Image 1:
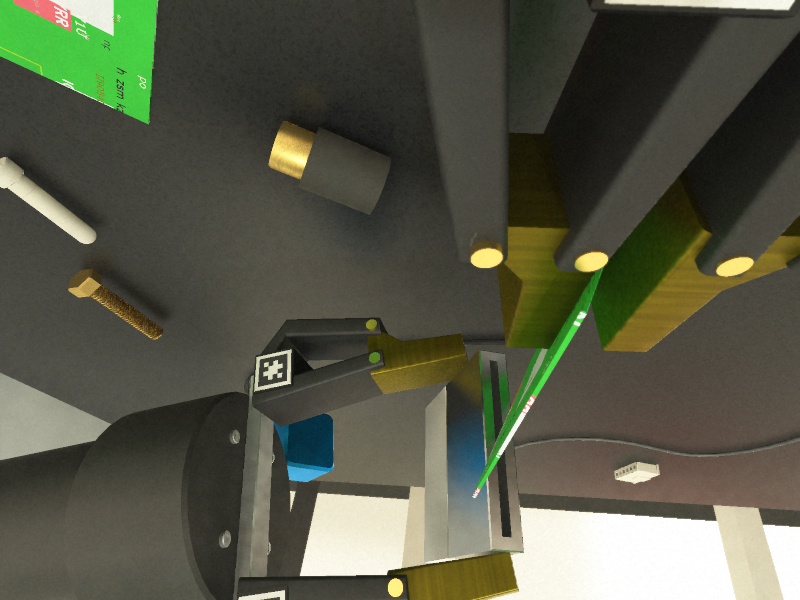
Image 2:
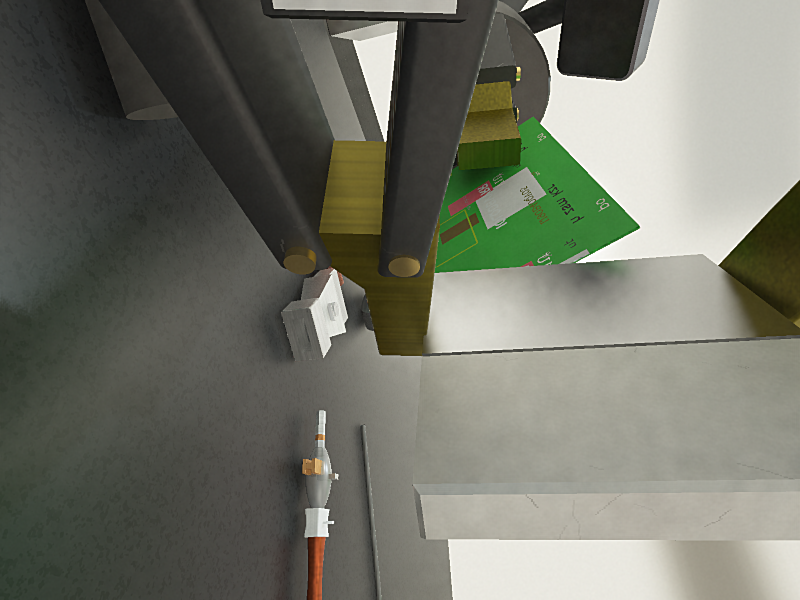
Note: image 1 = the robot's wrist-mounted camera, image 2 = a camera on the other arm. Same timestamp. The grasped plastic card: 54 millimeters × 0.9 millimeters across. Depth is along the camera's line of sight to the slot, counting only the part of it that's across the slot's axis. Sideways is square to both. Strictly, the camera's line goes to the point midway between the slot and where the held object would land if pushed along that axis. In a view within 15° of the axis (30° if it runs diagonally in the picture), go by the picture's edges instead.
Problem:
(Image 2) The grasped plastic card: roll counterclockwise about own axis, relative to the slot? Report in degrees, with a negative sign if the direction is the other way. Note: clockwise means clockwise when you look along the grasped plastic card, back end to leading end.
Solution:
-28
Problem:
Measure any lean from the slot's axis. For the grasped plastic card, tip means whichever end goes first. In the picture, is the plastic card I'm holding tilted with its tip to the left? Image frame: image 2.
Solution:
No
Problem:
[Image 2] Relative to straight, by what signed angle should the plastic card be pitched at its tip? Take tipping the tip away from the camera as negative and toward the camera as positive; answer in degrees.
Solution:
+13°
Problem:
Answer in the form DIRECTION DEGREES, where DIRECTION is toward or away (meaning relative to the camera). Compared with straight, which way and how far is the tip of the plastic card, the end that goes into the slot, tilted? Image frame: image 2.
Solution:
away 13
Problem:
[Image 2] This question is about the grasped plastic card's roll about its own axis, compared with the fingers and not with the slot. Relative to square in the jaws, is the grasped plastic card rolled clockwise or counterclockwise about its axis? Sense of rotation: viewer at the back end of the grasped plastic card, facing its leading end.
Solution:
Clockwise
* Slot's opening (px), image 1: (499, 439)
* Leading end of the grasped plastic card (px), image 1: (505, 422)
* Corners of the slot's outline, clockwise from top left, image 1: (489, 360), (497, 361), (511, 537), (502, 536)
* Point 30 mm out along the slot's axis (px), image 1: (547, 409)
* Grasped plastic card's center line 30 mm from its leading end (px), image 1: (532, 374)
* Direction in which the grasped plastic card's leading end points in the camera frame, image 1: [-0.07, 0.64, 0.76]
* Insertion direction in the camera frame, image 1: [-0.25, 0.52, 0.82]
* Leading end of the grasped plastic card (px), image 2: (535, 283)
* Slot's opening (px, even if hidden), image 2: (558, 282)
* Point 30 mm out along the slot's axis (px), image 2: (537, 240)
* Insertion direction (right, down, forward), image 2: [-0.08, 0.47, -0.88]
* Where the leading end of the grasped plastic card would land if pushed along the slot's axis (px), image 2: (538, 288)
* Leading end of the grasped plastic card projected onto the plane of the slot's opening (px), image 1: (501, 425)
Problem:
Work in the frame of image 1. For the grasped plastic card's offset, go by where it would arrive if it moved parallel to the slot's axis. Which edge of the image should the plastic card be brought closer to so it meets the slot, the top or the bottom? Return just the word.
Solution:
bottom
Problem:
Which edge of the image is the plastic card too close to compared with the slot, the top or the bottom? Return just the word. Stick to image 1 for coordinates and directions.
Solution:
top
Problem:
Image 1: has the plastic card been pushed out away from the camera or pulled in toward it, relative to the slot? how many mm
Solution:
pushed out away from the camera, 3.8 mm
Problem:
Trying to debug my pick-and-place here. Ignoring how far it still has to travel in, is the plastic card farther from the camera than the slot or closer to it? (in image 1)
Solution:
Farther
